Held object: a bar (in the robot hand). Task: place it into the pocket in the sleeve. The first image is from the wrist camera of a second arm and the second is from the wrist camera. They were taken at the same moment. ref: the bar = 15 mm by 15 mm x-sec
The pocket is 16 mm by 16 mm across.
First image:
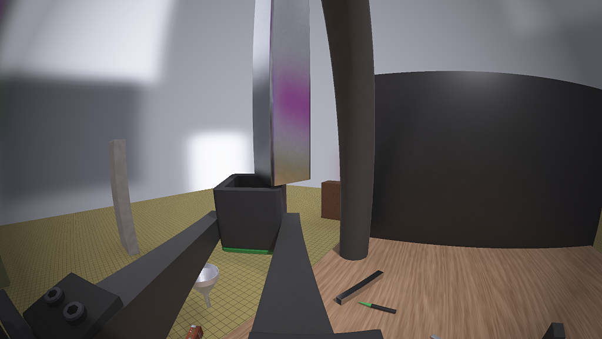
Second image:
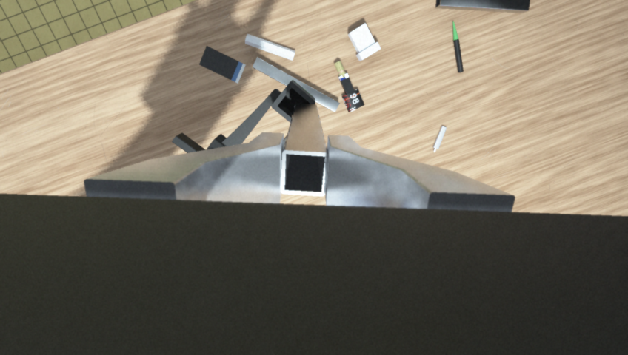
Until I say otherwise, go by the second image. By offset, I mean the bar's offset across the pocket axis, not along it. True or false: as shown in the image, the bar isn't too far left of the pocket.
True

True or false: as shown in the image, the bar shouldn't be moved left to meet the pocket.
False

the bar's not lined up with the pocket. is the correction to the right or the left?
to the left

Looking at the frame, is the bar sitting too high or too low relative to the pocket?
Too low

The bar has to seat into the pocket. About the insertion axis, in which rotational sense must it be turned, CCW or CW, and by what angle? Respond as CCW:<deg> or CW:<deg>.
CW:36
